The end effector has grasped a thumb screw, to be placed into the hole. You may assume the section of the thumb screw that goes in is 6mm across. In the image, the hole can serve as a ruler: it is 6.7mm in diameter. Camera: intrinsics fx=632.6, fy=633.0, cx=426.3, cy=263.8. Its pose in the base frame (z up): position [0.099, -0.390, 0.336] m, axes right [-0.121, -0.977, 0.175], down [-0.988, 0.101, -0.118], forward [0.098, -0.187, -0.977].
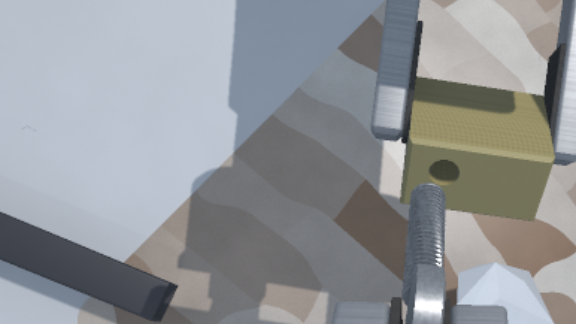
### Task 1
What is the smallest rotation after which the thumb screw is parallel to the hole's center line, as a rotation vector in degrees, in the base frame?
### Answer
[0, 0, 0]
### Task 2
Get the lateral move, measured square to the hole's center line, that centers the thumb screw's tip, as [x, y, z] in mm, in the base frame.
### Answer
[-9.8, -3.2, -10.6]
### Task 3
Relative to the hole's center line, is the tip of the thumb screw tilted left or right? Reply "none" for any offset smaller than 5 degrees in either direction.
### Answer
none
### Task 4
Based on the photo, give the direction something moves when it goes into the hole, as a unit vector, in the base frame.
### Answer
[0.75, -0.24, -0.62]
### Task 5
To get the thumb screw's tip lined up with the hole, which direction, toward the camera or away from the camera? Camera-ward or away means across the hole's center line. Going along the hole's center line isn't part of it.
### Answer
away
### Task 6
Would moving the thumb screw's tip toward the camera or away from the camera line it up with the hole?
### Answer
away
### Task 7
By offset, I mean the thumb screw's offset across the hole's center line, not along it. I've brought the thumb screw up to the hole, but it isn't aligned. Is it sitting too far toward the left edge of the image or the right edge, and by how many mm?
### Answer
The left edge, 2.8 mm
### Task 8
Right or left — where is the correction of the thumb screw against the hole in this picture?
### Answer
Right
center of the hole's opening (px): (444, 172)
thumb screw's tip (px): (428, 196)
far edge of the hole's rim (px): (443, 185)
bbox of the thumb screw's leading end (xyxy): [410, 182, 445, 209]
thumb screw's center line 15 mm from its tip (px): (424, 257)
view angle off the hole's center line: 35 degrees
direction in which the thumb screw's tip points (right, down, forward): [0.04, -0.69, 0.72]
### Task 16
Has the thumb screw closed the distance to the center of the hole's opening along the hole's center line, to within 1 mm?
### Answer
no
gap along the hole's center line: 27.3 mm
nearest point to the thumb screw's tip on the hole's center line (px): (441, 259)
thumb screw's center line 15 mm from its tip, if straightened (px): (424, 257)
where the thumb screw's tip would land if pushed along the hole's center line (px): (432, 112)
